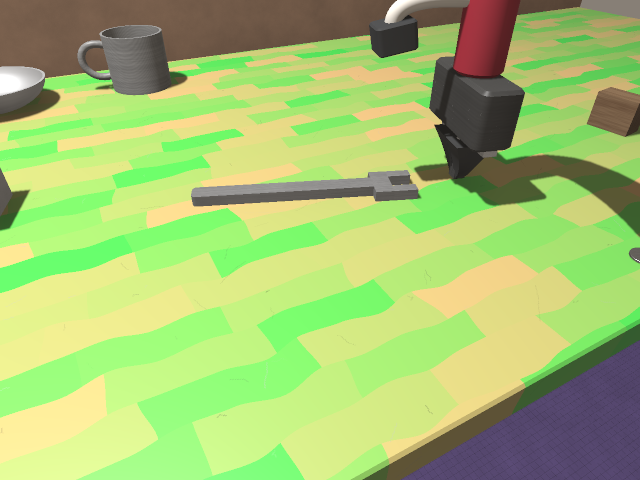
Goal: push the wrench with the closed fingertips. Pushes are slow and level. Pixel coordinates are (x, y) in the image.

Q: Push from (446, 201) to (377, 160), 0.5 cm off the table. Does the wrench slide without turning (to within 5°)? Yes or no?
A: No
